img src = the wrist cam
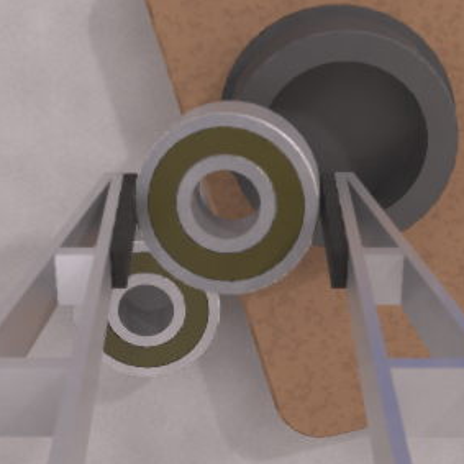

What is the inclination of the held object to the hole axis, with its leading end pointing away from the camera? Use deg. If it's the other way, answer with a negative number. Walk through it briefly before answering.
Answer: Leading end at [232, 187]
10 mm back along its center line: [226, 202]
If it were straight, that would be at [232, 209]
The difference has a component of 7.4 px nearer to the camera
At about 5.66 px/mm, that's 7.4 / 5.66 = 1.3 mm
Its back end leans asin(1.3 / 10) = 7° that way, so its leading end points further from the camera
Answer: +7

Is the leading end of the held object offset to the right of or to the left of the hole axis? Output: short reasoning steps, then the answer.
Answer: Leading end at [232, 187], hole at [344, 142]
Gap along the axis ≈ 11.7 mm
Pushed straight in, it lands at [231, 164]
Its miss has a component of 114.2 px to the left
Scale that way ≈ 5.36 px/mm
Offset = 114.2 / 5.36 = 21.3 mm
Answer: left

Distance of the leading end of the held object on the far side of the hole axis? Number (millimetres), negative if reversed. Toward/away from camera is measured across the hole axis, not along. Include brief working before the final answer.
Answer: Leading end at [232, 187], hole at [344, 142]
Gap along the axis ≈ 11.7 mm
Pushed straight in, it lands at [231, 164]
Its miss has a component of 3.9 px further from the camera
Scale that way ≈ 5.09 px/mm
Offset = 3.9 / 5.09 = 0.8 mm
Answer: +0.8
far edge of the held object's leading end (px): [245, 272]
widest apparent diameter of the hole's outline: 168 px
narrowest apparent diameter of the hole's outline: 158 px
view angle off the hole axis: 20°
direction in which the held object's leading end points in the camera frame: [0.11, -0.08, 0.99]
